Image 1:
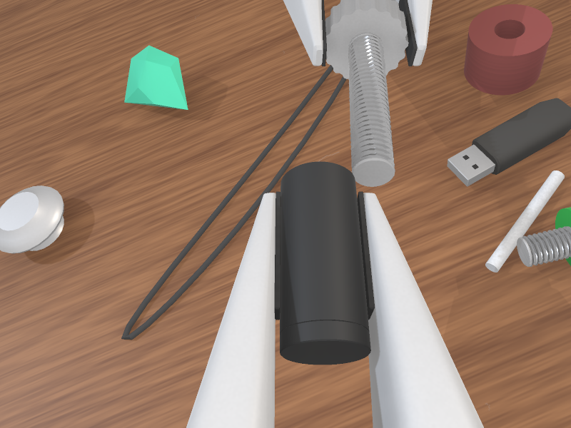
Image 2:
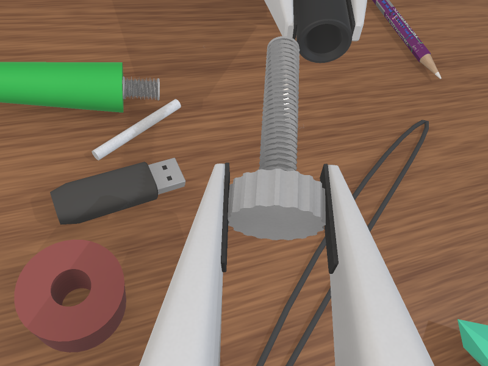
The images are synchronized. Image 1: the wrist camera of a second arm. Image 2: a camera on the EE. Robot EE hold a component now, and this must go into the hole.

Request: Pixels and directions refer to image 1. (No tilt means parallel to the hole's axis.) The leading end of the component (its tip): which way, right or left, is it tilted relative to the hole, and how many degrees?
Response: Left, 2.7°
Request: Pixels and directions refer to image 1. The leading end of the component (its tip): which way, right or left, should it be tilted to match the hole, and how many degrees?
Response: Right, 2.7°
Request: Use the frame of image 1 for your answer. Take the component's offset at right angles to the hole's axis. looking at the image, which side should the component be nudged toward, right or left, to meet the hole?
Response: left
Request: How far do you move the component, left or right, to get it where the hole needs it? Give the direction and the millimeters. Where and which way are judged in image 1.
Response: 15.1 mm left
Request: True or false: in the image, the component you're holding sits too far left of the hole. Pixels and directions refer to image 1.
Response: False
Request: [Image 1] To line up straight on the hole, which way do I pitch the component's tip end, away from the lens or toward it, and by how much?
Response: Away from the lens, 5.7°
